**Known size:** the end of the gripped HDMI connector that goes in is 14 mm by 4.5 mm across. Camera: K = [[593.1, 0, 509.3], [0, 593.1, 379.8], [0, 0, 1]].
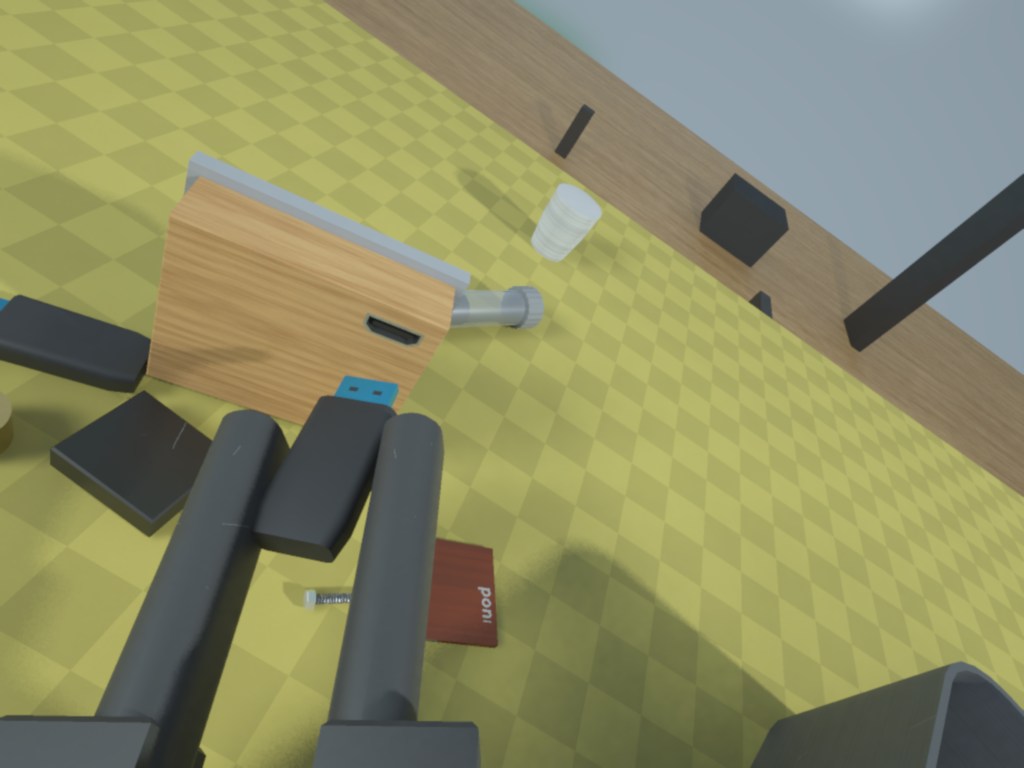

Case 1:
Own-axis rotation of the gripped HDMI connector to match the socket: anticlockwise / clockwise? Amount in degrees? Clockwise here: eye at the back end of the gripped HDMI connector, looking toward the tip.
clockwise, 27.3 deg

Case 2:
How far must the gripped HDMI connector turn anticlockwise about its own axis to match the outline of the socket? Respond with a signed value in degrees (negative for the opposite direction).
-27.3

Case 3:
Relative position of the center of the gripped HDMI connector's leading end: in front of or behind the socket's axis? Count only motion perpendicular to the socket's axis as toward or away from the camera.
behind

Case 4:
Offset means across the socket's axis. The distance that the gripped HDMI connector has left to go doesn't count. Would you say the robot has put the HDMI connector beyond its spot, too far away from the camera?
Yes

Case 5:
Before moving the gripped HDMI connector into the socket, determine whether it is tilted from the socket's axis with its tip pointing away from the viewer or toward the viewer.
toward

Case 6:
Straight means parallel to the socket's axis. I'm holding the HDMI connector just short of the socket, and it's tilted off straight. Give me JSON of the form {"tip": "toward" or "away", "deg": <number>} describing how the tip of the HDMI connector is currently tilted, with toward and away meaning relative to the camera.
{"tip": "toward", "deg": 4.0}

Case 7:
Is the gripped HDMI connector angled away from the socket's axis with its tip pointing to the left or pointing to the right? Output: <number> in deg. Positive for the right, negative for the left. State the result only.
9.6

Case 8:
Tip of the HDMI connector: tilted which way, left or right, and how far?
9.6° to the right

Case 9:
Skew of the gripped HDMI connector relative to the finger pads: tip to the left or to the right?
right

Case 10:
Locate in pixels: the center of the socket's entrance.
(392, 332)

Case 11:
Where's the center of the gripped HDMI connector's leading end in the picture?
(372, 384)

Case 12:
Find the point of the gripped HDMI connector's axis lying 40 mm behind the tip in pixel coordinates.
(304, 521)

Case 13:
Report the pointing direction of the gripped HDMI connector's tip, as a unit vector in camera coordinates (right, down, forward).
[0.20, -0.71, 0.68]

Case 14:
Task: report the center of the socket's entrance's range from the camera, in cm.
16.1 cm

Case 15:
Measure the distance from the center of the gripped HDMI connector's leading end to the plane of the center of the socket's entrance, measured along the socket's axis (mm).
14 mm

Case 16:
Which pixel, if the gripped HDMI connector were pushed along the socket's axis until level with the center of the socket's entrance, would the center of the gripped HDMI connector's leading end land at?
(382, 346)

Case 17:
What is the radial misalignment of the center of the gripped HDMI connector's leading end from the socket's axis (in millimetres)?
6 mm
